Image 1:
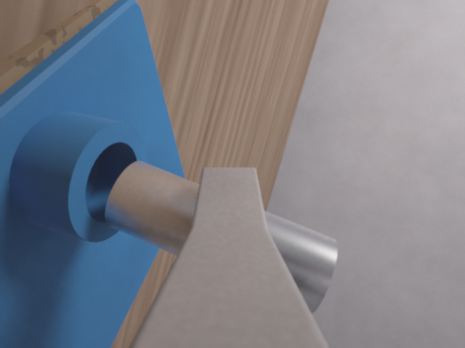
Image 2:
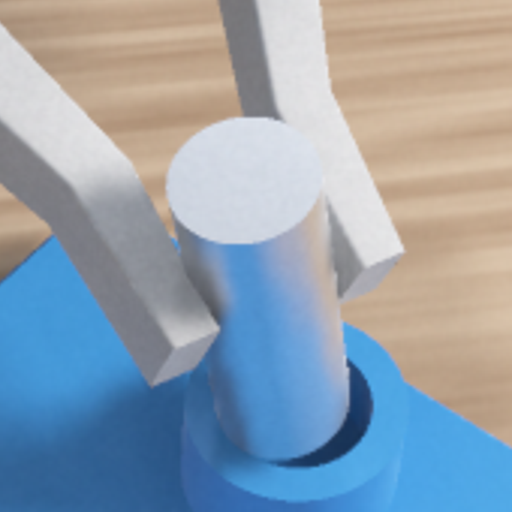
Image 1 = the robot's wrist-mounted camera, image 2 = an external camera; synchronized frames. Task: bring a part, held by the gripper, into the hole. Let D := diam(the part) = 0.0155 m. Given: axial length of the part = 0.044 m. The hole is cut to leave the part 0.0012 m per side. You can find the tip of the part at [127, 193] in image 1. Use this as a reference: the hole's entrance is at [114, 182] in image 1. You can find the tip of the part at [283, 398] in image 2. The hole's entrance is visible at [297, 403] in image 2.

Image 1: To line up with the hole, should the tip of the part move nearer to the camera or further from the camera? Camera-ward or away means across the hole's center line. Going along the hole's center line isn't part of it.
nearer
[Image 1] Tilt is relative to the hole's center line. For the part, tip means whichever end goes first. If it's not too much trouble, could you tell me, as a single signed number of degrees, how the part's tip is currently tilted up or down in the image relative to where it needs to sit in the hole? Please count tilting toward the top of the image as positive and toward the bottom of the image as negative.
+8°
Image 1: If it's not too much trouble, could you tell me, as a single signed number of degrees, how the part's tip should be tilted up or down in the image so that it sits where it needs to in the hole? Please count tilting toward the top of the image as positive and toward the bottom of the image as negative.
-8°
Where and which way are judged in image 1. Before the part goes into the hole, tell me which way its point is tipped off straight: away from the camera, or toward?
Toward
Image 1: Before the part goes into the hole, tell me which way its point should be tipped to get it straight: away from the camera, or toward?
Away
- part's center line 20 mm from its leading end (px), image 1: [211, 229]
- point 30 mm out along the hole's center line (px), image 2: [316, 241]
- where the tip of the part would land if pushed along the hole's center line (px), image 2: [281, 412]
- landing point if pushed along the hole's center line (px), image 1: [116, 190]
